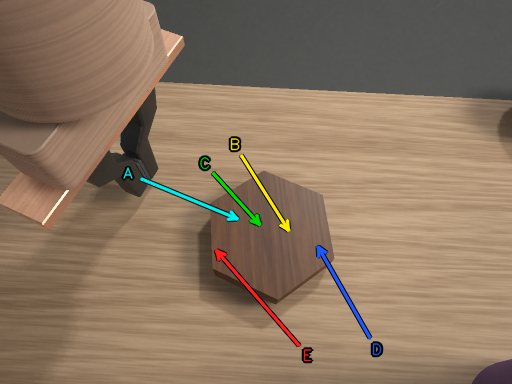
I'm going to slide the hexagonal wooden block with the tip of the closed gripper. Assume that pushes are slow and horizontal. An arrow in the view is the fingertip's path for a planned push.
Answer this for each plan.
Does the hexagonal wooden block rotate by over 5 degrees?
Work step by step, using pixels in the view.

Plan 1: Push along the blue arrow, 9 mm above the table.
Center of mass: (269, 234)
Path: (369, 337) to (318, 247)
Looking along the push, its line passes 19 mm right of the center of mass.
Pushing on the right turns it counterclockwise.
Answer: Yes
